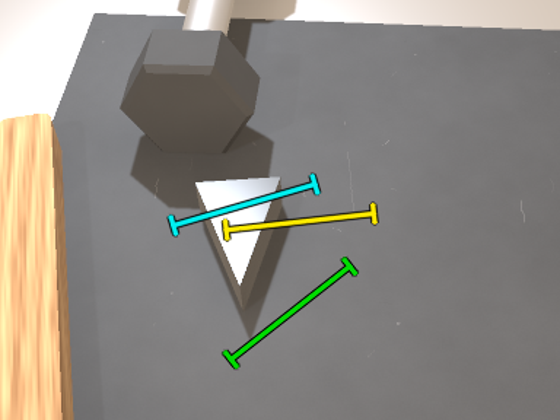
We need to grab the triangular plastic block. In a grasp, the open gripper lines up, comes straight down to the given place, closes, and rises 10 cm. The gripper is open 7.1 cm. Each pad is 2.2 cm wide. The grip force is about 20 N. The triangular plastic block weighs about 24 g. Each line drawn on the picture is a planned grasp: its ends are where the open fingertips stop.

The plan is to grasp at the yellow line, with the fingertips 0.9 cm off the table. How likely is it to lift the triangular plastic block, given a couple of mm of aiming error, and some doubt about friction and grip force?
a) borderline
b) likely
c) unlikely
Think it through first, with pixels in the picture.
Open fingertips: [226, 230] and [373, 213]
Way in: a finger hits the triangular plastic block at [220, 196].
Answer: c
